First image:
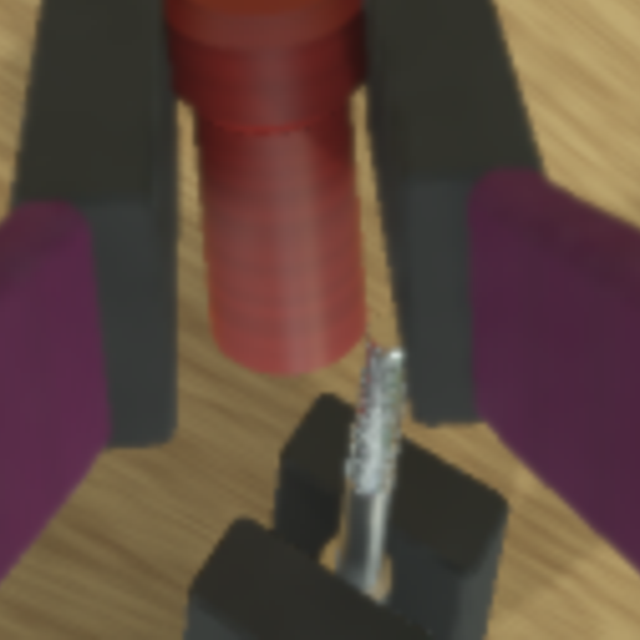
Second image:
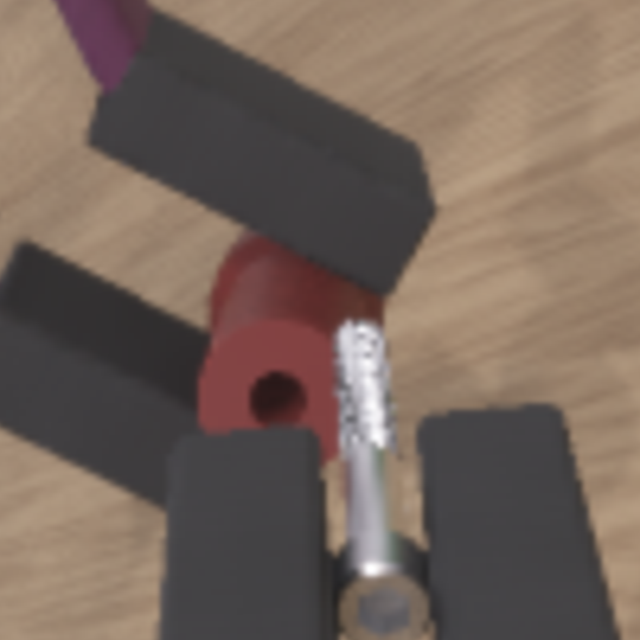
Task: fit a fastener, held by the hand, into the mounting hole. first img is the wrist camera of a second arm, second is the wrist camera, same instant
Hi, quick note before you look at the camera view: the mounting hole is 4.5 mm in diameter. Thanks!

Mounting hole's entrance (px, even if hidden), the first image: [288, 317]
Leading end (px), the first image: [391, 332]
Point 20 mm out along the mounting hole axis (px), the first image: [306, 537]
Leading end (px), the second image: [360, 344]
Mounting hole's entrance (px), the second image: [277, 400]
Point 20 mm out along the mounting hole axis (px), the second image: [255, 503]
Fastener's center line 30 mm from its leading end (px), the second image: [383, 606]
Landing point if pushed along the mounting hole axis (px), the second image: [362, 326]
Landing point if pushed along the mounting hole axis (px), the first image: [388, 284]

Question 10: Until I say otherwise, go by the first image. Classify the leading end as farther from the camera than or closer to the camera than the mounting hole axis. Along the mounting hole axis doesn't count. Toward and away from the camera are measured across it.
Farther

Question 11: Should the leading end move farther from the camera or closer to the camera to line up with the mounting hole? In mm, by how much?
Closer, 3.2 mm

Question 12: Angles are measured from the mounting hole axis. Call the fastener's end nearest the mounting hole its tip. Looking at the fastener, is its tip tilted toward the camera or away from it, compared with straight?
toward

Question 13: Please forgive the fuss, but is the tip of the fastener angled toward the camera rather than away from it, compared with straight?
Yes

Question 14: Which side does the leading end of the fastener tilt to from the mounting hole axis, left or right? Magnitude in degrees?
Right, 9°

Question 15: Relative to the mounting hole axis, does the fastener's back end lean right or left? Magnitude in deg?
Left, 9°

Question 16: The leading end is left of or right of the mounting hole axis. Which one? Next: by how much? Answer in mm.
Right, 8.1 mm

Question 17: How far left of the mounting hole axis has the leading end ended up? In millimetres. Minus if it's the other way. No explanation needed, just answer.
-8.1
